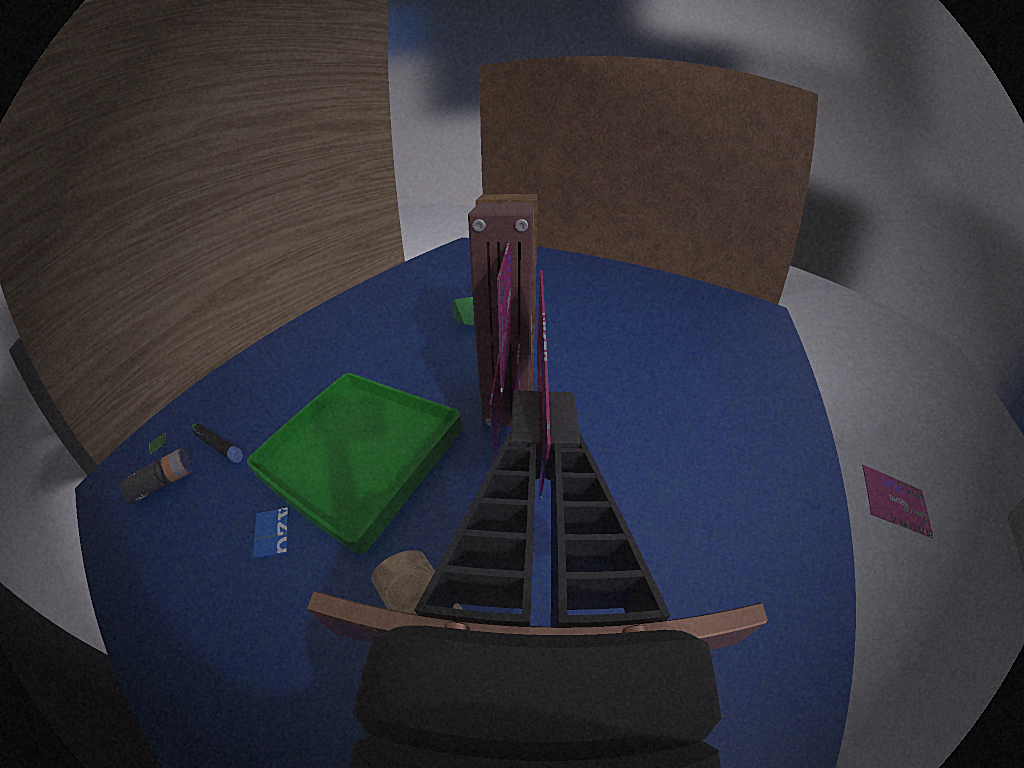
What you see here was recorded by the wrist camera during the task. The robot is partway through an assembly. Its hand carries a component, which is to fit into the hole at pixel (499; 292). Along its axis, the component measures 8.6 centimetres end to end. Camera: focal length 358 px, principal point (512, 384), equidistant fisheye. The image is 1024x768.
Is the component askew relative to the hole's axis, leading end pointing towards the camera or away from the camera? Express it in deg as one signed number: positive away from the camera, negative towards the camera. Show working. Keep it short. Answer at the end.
If it were straight, the component would be seen about 26° from end-on
It's seen about 42° from end-on
Its rear end leans 42 - 26 = 16° away from the camera, so its leading end points towards the camera
=> -16
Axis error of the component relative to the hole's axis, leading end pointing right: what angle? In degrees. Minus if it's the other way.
-4
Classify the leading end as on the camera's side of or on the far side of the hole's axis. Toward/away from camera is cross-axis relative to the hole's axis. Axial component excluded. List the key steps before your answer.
Leading end at (539, 313), hole at (499, 292)
Gap along the axis ≈ 9.1 mm
Pushed straight in, it lands at (539, 305)
Its miss has a component of 8.4 px away from the camera
Scale that way ≈ 1.74 px/mm
Offset = 8.4 / 1.74 = 4.8 mm
=> far side
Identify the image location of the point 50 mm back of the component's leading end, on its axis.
(542, 395)
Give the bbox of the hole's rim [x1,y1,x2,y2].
[497, 243, 502, 336]
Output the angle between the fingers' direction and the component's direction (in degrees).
21°
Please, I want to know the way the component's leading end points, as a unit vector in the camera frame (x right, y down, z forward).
[0.03, -0.81, 0.59]
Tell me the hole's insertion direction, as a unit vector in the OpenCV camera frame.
[0.07, -0.61, 0.79]
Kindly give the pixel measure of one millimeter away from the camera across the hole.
1.8
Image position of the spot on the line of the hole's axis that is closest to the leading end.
(497, 299)
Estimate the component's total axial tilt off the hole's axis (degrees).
16°
